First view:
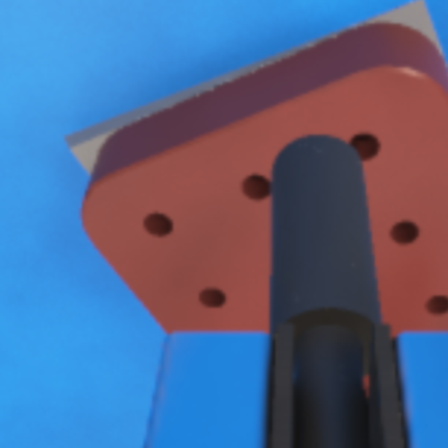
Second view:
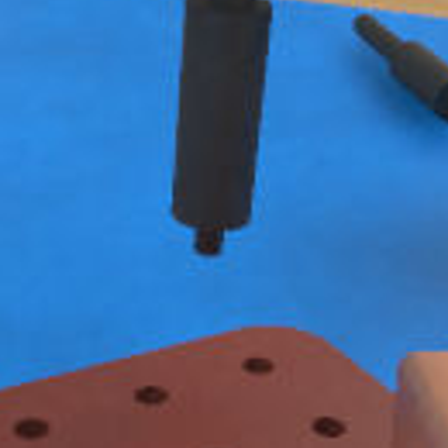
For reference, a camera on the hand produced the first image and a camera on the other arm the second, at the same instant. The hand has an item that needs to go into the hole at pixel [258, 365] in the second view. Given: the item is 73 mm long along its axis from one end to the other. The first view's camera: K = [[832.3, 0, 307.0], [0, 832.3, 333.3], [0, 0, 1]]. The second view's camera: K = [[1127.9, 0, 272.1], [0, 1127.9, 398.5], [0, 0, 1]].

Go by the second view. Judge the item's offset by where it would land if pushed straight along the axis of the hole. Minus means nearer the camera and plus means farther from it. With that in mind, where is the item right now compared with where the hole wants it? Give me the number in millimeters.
+8.2 mm
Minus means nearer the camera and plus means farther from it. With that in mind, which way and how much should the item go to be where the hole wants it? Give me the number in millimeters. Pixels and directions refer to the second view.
-8.2 mm
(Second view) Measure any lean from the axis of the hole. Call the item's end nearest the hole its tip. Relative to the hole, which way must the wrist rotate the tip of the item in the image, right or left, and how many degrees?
Right, 1.7 degrees
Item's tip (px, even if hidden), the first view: (316, 149)
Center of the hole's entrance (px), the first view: (363, 147)
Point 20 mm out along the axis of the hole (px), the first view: (369, 226)
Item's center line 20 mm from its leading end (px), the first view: (321, 242)
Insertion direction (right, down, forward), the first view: [0.01, -0.72, 0.70]
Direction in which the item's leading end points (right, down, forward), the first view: [-0.02, -0.71, 0.70]
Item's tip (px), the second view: (207, 250)
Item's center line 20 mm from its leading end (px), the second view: (218, 125)
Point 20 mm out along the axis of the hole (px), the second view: (267, 249)
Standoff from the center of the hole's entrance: 0.0152 m
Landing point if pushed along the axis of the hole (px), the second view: (203, 335)
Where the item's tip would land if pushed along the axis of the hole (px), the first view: (316, 91)
